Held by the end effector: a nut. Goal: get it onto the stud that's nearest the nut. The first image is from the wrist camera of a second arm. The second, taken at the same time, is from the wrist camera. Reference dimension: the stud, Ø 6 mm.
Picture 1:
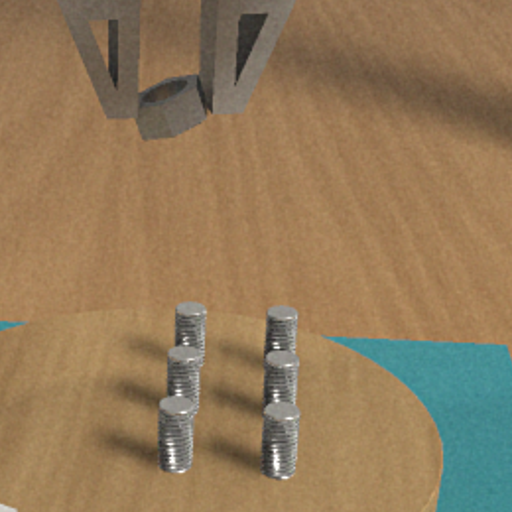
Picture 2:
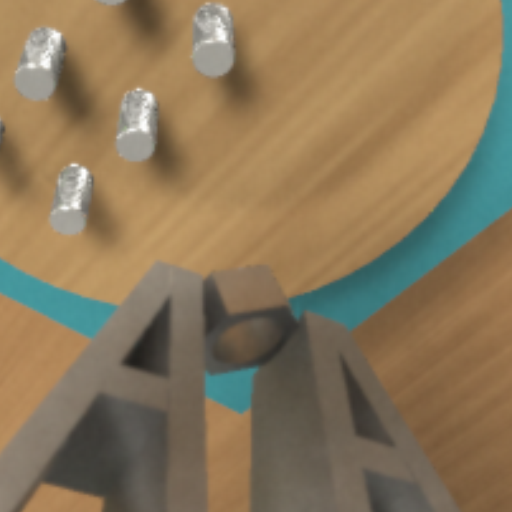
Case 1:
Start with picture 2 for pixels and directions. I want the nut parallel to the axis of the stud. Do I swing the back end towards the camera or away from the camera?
towards
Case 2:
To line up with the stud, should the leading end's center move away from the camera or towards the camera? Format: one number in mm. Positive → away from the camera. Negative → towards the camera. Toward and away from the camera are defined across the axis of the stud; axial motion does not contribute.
0.0
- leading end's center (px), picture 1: (176, 124)
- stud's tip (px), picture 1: (176, 404)
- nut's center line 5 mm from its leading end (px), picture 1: (164, 91)
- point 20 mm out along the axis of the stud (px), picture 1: (179, 291)
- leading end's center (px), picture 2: (229, 298)
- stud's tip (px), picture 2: (213, 59)
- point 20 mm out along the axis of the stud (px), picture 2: (213, 141)
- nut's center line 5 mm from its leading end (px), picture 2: (247, 340)
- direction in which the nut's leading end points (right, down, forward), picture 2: [-0.32, -0.73, 0.61]
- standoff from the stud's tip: 46.6 mm
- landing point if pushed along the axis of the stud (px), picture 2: (224, 59)
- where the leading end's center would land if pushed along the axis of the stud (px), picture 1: (168, 406)
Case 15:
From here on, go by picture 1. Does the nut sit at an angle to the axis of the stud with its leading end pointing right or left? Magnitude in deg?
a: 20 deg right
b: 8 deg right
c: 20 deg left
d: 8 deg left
a
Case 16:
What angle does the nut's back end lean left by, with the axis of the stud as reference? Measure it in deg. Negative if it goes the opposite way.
20
